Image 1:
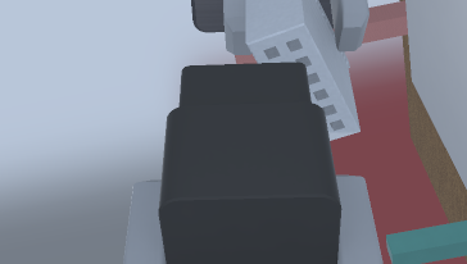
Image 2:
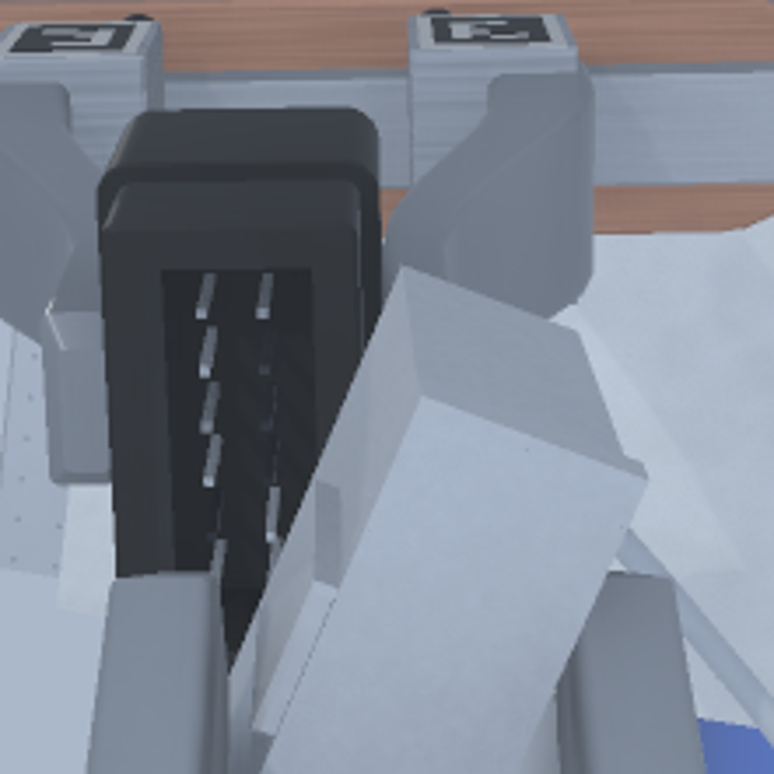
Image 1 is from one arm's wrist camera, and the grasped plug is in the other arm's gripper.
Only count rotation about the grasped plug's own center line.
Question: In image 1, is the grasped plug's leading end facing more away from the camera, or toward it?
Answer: Toward
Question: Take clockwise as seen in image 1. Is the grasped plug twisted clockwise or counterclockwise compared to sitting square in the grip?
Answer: Counterclockwise
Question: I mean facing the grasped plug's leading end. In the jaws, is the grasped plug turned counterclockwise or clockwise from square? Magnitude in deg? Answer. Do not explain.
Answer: Counterclockwise, 23°
